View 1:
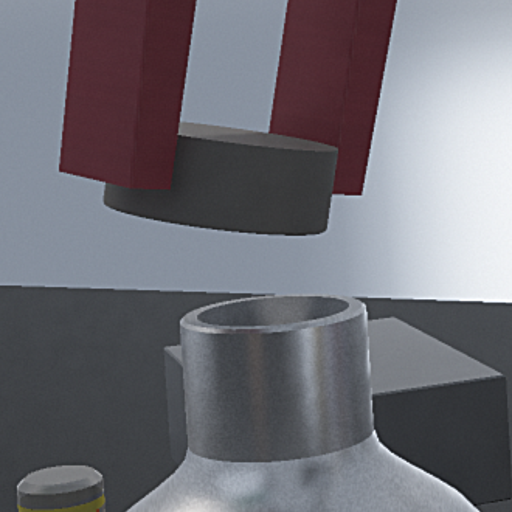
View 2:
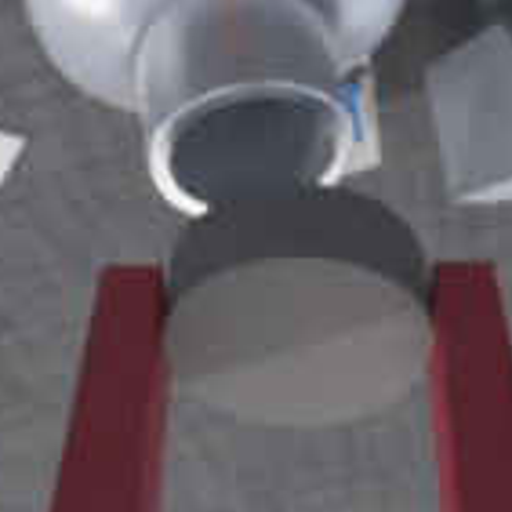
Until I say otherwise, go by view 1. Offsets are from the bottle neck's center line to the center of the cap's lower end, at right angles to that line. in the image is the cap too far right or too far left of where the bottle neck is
too far left
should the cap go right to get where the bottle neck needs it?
yes
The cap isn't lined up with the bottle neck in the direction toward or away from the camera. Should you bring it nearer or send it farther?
Nearer
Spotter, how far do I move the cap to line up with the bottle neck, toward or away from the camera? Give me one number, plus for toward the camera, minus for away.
+3 mm
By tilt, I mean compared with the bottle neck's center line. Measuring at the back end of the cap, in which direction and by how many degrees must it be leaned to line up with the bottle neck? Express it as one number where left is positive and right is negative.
+12°
